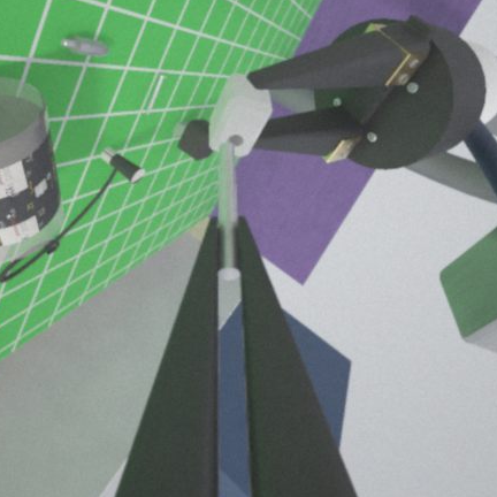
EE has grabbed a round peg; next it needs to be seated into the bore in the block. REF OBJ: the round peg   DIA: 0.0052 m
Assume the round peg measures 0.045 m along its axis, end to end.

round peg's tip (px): (226, 147)
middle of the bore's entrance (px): (235, 140)
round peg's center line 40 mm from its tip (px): (228, 255)
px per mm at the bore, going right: 2.8
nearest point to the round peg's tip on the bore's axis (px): (236, 155)
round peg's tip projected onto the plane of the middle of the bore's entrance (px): (226, 133)
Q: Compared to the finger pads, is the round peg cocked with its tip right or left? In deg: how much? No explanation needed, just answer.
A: right, 0.5°
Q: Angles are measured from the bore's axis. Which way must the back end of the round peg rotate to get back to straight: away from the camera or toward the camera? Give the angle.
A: Away from the camera, 2.6°
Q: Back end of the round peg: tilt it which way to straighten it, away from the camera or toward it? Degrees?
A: Away from the camera, 2.6°
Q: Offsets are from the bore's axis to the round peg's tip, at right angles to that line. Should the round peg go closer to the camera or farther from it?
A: Farther
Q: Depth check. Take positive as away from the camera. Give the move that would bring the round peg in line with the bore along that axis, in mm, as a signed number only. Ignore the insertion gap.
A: +3.9
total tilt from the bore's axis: 2.7°
